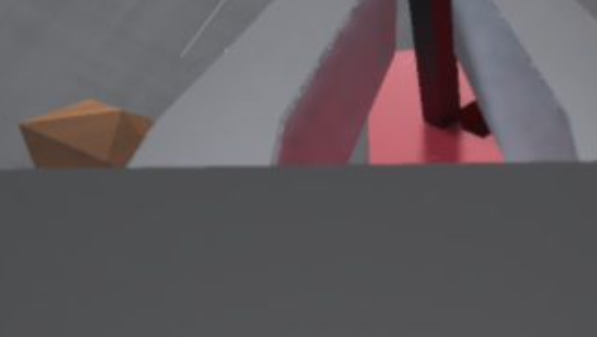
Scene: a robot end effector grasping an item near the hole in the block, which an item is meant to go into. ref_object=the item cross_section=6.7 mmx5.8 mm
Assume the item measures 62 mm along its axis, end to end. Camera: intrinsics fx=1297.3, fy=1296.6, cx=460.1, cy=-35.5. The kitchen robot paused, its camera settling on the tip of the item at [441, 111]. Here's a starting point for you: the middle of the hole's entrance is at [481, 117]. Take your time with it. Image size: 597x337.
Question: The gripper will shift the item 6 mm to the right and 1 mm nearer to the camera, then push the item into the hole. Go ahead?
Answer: Not yet. Turn the item 2° anticlockwise, as seen from its tail end. Then make that move, and guide it straight in.
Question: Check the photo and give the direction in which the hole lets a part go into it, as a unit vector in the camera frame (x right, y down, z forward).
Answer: [0.03, 0.57, 0.82]
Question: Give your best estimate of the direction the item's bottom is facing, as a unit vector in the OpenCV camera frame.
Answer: [0.03, 0.57, 0.82]
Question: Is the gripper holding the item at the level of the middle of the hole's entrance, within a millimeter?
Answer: yes
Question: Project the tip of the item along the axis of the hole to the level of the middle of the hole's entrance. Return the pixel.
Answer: [442, 112]
